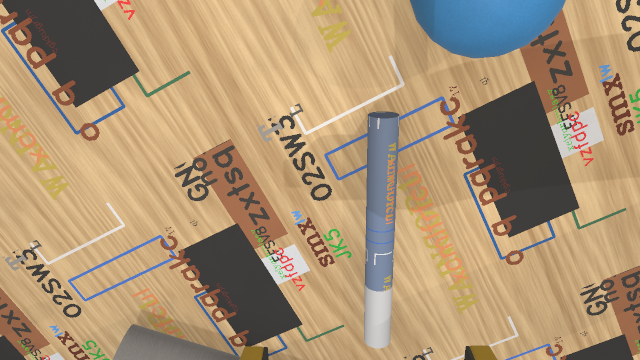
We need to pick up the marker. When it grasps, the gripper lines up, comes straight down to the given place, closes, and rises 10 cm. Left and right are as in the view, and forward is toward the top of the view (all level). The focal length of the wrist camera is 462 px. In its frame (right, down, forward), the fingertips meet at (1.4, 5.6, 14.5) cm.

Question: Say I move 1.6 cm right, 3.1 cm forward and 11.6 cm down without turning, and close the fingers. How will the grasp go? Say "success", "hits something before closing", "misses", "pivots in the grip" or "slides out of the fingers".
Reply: success

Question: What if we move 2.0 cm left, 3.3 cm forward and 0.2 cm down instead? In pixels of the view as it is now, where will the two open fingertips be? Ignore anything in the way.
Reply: (196, 262) and (405, 260)

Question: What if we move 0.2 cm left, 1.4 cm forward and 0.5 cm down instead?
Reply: (263, 311) and (459, 310)

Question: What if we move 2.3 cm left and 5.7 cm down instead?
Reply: (231, 263) and (374, 261)
